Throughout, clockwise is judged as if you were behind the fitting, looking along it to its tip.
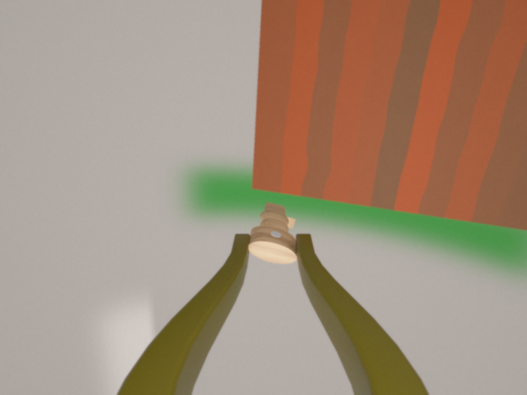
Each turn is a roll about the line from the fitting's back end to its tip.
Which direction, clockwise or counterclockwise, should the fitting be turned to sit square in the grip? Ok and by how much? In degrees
16° counterclockwise
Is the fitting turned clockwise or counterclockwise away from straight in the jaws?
clockwise
